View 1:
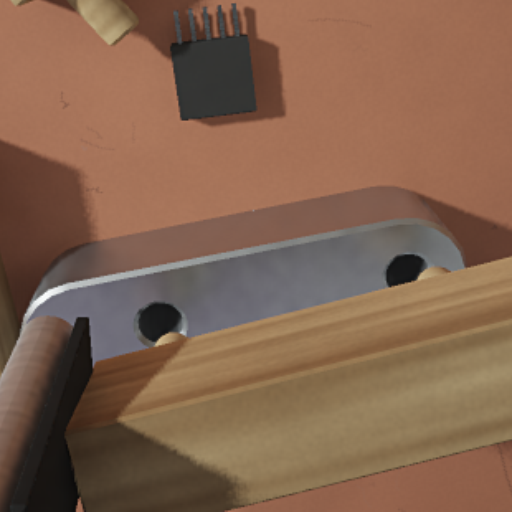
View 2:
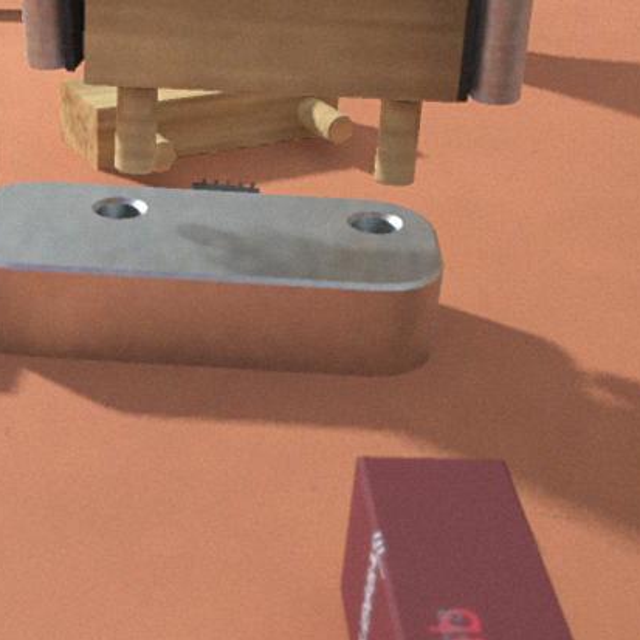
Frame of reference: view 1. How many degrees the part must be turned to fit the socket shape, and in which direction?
3.1° clockwise
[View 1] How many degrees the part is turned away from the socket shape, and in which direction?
3.1° counterclockwise
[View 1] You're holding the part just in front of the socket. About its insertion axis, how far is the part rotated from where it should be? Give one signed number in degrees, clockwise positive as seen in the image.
-3.1°
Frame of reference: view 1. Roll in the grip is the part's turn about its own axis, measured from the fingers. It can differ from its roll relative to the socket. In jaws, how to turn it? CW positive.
+14.4°
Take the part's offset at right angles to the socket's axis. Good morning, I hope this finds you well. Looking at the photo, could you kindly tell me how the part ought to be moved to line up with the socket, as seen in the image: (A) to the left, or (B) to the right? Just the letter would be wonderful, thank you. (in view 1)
A
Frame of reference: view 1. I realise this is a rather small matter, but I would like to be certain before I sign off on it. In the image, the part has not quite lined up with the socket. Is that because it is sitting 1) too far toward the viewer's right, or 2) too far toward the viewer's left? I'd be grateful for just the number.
1
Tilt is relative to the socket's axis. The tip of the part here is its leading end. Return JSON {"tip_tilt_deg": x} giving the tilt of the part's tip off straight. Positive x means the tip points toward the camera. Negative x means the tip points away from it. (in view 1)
{"tip_tilt_deg": -12.2}
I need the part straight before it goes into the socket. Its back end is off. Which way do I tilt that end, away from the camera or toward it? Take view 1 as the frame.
Away from the camera.
